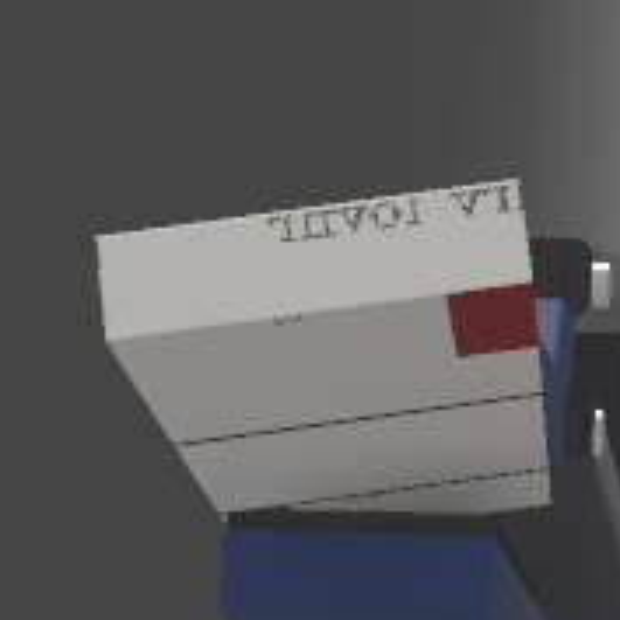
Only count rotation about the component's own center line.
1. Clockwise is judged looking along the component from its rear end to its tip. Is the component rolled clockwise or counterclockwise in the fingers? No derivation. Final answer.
Clockwise

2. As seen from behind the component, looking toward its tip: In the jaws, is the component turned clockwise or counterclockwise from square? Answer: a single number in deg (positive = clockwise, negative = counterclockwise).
10.8

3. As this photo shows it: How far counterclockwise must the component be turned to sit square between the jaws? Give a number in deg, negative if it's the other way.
-10.8
